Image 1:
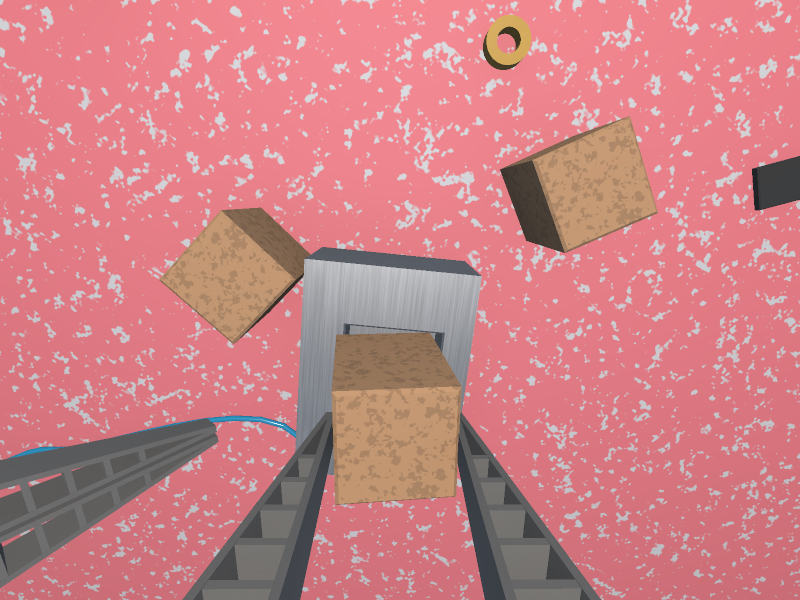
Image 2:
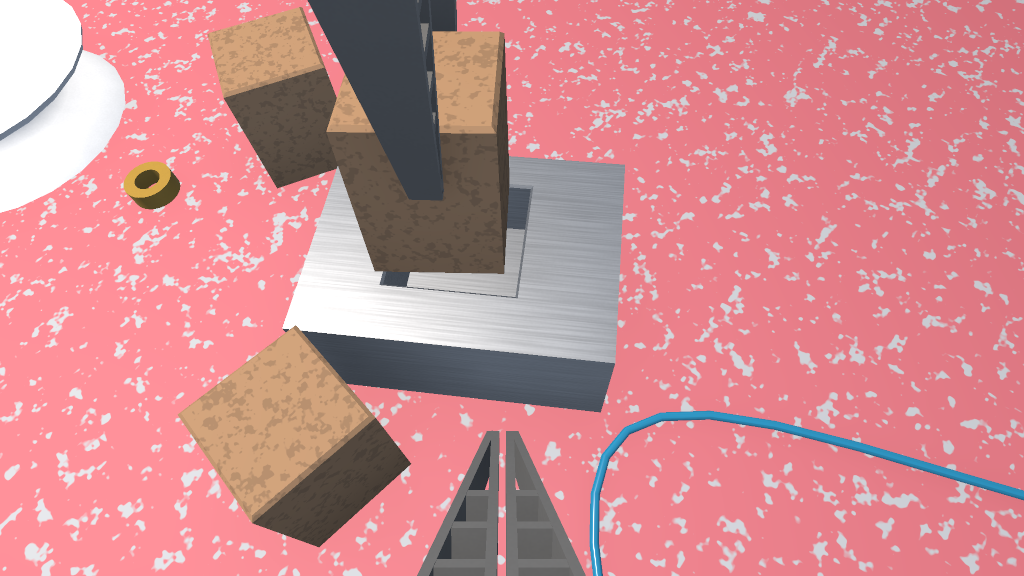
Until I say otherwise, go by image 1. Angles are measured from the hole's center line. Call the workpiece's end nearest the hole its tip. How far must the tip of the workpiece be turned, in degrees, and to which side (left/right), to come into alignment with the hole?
6 degrees, right
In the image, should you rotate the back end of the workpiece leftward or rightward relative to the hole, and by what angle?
Leftward, 6°
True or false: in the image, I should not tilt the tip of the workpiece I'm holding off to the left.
True
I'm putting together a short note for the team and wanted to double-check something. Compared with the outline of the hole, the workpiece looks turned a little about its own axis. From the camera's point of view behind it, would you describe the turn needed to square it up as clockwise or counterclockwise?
Clockwise
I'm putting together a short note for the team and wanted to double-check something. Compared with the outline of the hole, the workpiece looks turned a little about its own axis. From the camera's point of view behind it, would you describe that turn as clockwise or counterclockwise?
Counterclockwise
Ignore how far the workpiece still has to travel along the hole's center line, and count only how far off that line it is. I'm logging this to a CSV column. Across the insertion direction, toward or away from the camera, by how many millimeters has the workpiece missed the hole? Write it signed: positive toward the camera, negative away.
3.1
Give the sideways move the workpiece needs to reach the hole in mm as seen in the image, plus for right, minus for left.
+2.8 mm
